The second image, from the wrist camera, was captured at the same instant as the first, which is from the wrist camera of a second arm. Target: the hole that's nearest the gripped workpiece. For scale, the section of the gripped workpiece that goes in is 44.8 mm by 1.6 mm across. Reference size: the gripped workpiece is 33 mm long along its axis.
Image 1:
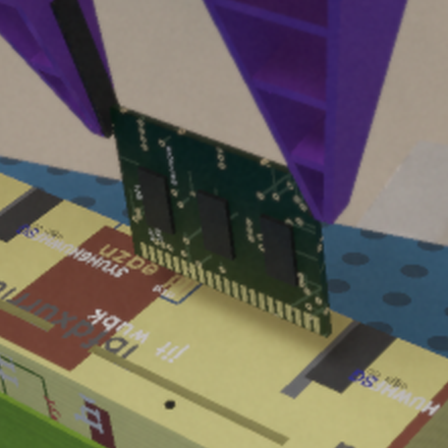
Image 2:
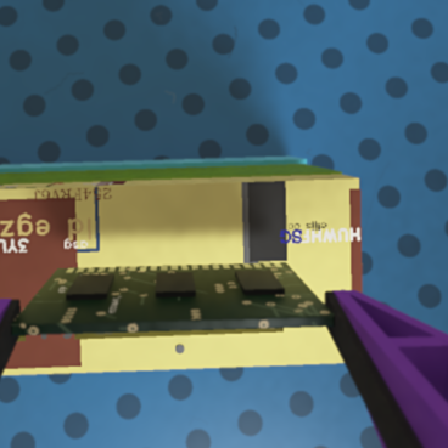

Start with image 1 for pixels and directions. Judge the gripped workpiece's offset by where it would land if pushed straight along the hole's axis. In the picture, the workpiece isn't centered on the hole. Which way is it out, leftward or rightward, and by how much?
Rightward, 10.7 mm
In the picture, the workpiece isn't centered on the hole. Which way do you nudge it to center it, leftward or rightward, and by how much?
Leftward, 10.7 mm
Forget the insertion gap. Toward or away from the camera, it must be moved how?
Toward the camera
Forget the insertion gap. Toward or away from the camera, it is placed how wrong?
Too far away from the camera
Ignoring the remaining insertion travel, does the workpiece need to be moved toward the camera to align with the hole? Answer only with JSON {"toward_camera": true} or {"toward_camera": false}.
{"toward_camera": true}
